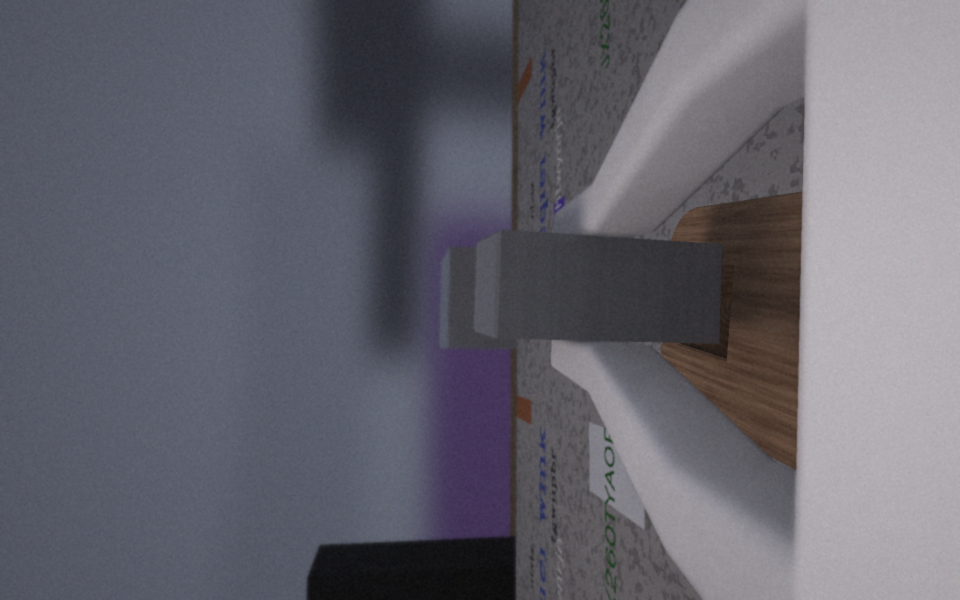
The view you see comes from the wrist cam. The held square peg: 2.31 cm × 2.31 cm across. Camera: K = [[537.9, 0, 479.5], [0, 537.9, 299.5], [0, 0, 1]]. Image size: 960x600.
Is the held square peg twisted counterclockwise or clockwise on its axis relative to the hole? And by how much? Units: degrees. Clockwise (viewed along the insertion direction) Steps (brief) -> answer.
Across its leading end, its midline runs from [692, 336] to [695, 251]
Matched to the hole, that would run from [690, 336] to [697, 251]
So it's rolled about 5° counterclockwise
Answer: counterclockwise, 5°

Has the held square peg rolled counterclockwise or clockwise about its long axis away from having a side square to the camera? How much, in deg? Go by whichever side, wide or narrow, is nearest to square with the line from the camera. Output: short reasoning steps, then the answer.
Across its leading end, its midline runs from [692, 336] to [695, 251]
Square to the camera, that would run from [691, 336] to [696, 251]
So it's rolled about 2° counterclockwise
Answer: counterclockwise, 2°

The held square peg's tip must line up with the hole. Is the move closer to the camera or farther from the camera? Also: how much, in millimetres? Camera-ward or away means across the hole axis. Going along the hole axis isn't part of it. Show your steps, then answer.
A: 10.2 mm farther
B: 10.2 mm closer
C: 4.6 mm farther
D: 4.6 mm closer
Leading end at [694, 294], hole at [703, 308]
Gap along the axis ≈ 8.8 mm
Pushed straight in, it lands at [726, 295]
Its miss has a component of 22.6 px closer to the camera
Scale that way ≈ 2.21 px/mm
Offset = 22.6 / 2.21 = 10.2 mm
Answer: A

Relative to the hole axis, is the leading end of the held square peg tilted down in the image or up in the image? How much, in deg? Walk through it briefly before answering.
Leading end at [694, 294]
50 mm back along its center line: [502, 285]
If it were straight, that would be at [500, 288]
The difference has a component of 2.7 px up in the image
At about 4.23 px/mm, that's 2.7 / 4.23 = 0.6 mm
Its rear end leans asin(0.6 / 50) = 1° that way, so its leading end points down in the image
Answer: down, 1°

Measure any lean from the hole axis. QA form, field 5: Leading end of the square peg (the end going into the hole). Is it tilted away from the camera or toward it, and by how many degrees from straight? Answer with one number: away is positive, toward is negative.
3°

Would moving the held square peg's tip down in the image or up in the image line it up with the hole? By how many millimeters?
down, 3.7 mm

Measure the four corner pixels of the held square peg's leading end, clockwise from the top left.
[672, 254], [723, 247], [719, 340], [669, 334]

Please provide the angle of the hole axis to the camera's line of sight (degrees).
58°

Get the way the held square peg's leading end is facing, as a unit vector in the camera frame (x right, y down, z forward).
[0.98, 0.04, 0.20]

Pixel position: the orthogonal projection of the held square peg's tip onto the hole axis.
[673, 307]

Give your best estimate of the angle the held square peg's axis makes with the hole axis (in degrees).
3°
